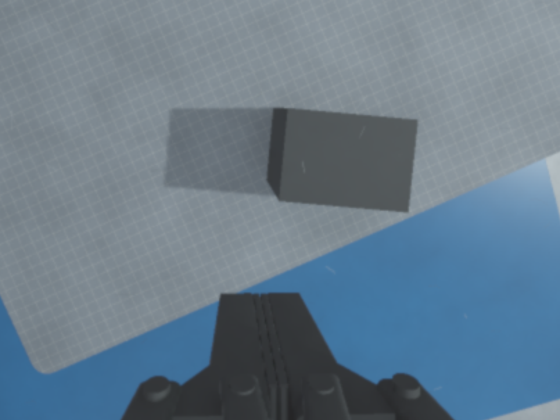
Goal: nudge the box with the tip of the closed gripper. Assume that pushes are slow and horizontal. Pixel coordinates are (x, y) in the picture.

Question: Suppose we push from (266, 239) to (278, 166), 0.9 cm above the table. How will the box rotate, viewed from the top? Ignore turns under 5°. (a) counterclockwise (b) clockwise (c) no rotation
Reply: b

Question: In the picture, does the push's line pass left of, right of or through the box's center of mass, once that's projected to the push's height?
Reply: Left of it

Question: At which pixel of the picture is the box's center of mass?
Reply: (332, 153)

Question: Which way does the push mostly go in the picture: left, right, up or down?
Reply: up
